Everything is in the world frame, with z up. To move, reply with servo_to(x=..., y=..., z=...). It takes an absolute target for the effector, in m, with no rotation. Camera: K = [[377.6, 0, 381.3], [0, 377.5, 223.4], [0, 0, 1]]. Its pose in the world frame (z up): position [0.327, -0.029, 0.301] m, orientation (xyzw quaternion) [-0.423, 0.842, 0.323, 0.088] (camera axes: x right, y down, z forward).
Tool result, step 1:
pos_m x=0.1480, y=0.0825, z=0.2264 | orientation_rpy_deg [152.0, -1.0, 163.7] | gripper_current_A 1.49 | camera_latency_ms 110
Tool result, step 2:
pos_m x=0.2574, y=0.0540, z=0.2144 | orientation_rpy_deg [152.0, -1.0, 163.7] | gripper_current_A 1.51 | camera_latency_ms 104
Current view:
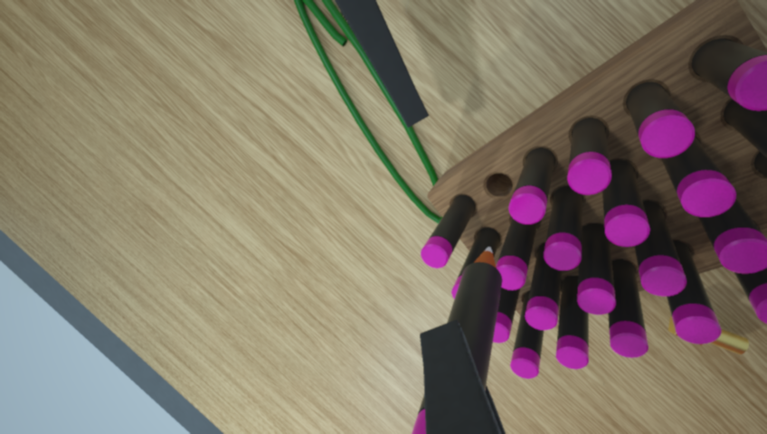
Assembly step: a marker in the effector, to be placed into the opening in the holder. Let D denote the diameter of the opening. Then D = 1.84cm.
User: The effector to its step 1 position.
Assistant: servo_to(x=0.1480, y=0.0825, z=0.2264)
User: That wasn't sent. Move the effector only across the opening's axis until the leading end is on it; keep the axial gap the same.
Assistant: servo_to(x=0.2611, y=0.0644, z=0.2144)
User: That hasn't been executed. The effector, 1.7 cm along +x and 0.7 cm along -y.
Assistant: servo_to(x=0.2744, y=0.0470, z=0.2144)
